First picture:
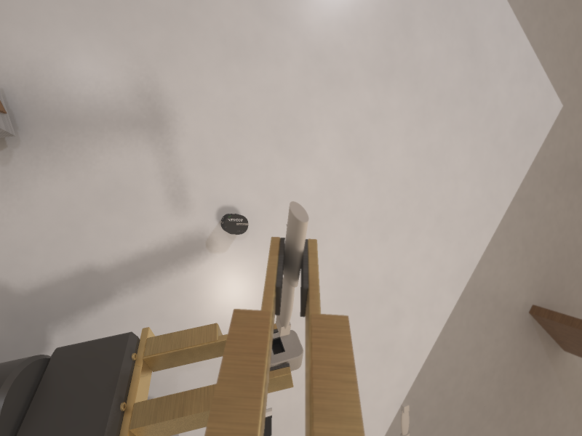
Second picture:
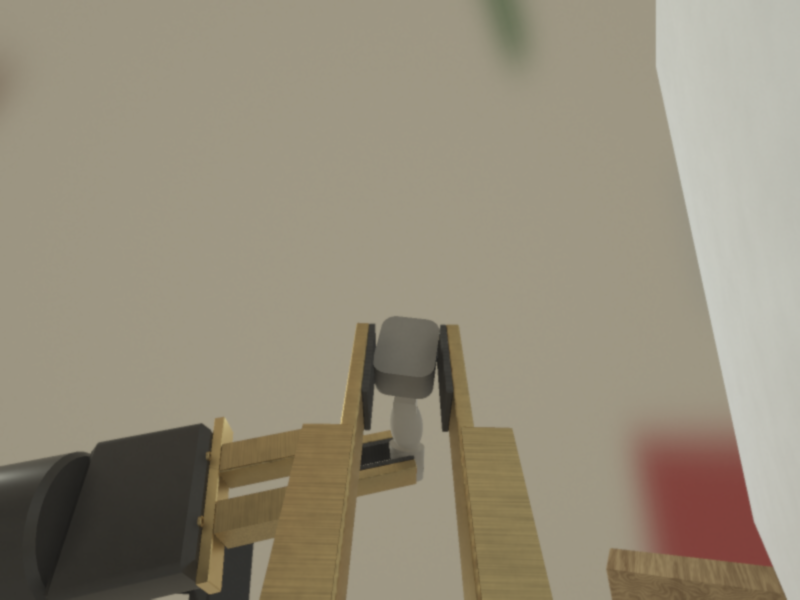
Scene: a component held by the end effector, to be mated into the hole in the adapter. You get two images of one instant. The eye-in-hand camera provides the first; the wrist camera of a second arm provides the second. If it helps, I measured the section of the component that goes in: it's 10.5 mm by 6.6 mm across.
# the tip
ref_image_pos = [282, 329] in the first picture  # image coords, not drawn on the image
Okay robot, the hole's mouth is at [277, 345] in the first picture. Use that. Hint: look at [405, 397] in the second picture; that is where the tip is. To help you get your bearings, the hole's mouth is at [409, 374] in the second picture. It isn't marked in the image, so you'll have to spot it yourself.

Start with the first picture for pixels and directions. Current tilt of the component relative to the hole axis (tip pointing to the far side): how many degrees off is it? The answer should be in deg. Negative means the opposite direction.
-0.8
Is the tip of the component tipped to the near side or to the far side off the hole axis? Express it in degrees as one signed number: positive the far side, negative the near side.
-0.8
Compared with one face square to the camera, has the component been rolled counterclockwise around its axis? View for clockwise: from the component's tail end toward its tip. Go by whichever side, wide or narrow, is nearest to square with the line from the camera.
yes
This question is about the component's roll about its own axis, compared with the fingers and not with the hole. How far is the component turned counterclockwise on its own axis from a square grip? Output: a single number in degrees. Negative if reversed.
20.9
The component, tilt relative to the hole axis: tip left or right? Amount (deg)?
1.9 degrees left
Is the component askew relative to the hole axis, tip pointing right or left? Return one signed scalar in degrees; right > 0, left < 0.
-1.9
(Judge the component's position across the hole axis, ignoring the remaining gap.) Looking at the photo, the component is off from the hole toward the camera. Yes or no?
Yes
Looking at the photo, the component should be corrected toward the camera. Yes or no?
No
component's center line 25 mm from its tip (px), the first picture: [285, 304]
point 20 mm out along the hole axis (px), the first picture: [278, 328]
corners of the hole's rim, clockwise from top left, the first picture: [269, 340], [279, 337], [284, 351], [274, 353]
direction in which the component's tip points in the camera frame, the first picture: [-0.10, 0.82, 0.56]
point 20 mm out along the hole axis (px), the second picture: [409, 400]
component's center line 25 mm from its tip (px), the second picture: [406, 422]
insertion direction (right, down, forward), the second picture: [-0.02, -0.70, -0.71]
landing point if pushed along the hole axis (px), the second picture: [404, 369]
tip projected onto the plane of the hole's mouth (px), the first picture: [280, 347]
